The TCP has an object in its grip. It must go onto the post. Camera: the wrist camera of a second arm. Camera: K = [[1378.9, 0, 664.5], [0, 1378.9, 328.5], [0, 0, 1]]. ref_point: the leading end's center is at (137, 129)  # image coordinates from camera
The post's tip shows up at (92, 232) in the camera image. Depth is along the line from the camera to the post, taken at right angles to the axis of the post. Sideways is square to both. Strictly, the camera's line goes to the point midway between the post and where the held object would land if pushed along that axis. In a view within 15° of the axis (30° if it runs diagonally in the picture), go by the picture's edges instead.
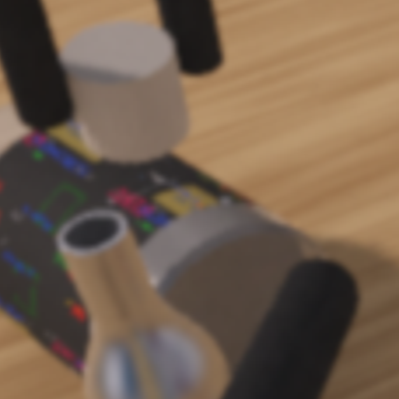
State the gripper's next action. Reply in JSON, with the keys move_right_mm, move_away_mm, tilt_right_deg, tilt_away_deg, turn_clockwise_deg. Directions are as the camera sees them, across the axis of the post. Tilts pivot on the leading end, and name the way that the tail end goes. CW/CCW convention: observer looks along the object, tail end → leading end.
{"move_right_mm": -13.0, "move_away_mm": -5.5, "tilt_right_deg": -4, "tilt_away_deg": 6, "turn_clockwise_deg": 0}
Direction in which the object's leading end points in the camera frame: [-0.07, 0.69, 0.72]
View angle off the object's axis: 53°
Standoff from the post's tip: 1.30 cm
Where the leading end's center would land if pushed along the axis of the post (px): (160, 190)
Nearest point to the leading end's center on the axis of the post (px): (65, 170)
